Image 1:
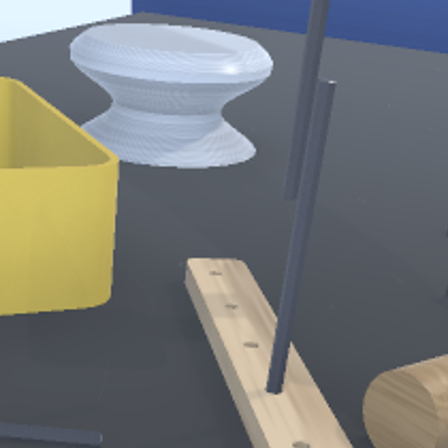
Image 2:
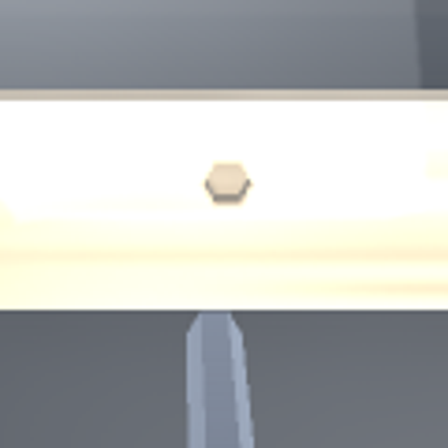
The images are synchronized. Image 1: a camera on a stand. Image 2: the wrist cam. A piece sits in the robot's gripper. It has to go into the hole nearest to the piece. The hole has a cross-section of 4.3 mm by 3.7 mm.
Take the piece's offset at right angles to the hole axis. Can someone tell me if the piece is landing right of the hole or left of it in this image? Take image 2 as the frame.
It's landing left of it.
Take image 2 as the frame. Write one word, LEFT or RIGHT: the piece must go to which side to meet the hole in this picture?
RIGHT
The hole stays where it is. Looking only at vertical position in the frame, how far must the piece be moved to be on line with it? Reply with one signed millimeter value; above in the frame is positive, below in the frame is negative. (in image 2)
+4 mm
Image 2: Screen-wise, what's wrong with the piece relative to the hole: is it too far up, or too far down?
It's too far down on the screen.
